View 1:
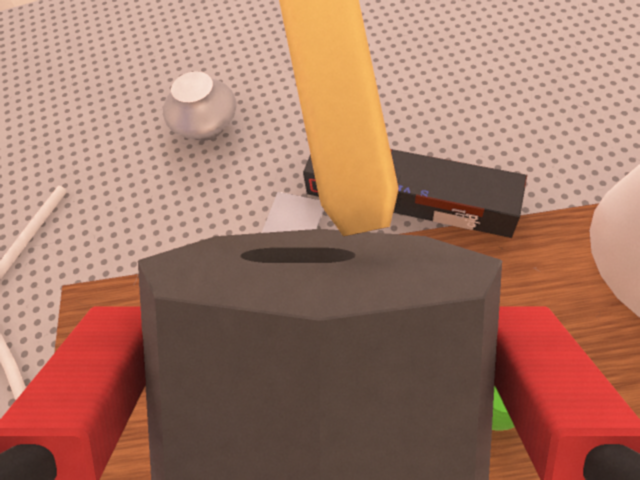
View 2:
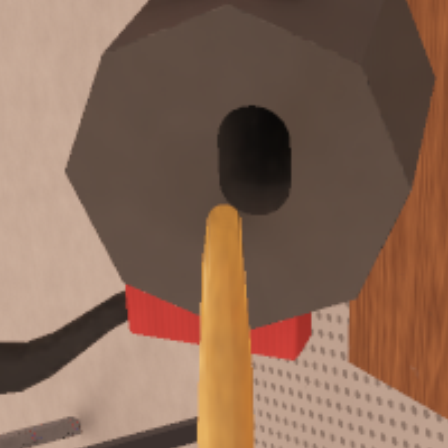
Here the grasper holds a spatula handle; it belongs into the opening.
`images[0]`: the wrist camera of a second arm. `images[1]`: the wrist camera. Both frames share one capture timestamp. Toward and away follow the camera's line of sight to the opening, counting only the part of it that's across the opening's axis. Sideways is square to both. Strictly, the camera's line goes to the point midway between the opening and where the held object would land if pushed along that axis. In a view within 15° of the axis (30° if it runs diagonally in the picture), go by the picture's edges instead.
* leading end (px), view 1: (366, 231)
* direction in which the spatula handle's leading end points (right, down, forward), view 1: [0.20, 0.98, -0.03]

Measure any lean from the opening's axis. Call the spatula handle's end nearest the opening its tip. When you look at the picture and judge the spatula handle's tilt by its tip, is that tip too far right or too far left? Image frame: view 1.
The tip is too far right.

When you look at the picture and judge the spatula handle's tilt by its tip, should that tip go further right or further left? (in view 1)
The tip should go further left.
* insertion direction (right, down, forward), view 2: [0.19, -0.53, 0.82]

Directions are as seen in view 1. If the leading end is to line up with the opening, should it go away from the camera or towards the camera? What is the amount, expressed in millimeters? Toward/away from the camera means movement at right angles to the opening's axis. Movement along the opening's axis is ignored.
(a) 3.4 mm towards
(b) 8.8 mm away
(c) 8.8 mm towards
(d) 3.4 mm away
d
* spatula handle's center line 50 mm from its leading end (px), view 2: (224, 385)
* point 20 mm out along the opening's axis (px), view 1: (296, 83)
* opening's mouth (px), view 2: (254, 161)
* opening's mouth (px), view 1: (298, 254)

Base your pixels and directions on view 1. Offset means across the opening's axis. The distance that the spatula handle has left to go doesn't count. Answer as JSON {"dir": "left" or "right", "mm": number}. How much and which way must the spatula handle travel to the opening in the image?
{"dir": "left", "mm": 8.0}
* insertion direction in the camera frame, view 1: [0.00, 0.98, 0.19]
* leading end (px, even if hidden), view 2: (221, 233)

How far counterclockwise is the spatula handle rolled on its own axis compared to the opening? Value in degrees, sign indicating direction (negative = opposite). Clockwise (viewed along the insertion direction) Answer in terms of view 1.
-8

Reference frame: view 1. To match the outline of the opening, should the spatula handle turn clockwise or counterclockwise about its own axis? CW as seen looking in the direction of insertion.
counterclockwise
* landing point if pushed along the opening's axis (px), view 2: (227, 220)

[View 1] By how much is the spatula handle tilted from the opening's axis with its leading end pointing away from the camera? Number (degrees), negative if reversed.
-13

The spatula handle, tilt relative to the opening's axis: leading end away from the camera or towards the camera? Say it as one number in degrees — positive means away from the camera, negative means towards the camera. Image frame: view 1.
-13
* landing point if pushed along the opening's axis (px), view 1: (365, 261)
